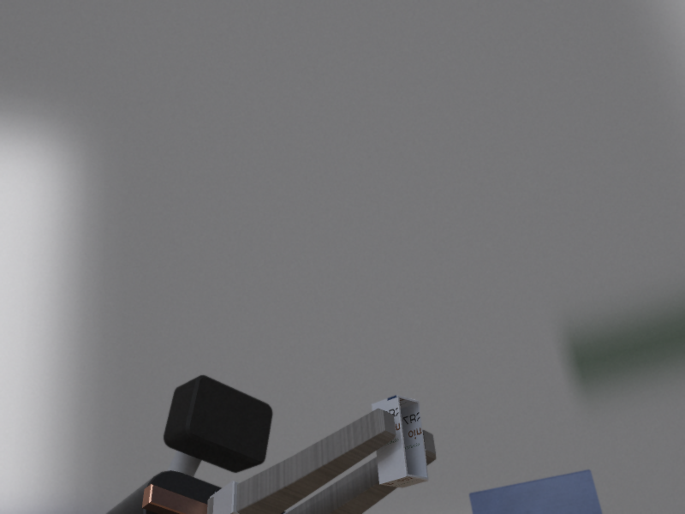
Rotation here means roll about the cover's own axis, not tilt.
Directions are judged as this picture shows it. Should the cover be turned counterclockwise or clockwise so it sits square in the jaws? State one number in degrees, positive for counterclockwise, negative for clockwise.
-13
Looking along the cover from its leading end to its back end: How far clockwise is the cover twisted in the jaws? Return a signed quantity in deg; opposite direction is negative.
-13
